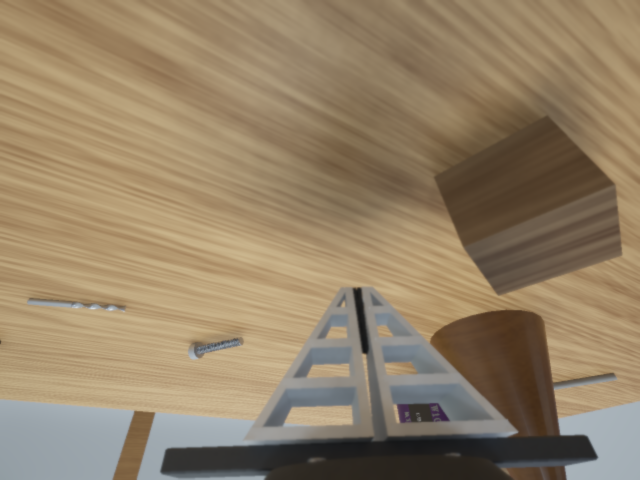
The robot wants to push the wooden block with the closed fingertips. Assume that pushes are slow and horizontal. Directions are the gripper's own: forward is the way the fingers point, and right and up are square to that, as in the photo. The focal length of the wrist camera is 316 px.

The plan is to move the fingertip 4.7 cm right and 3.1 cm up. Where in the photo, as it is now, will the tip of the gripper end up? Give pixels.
[502, 236]

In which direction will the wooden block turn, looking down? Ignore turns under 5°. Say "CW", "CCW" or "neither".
CW
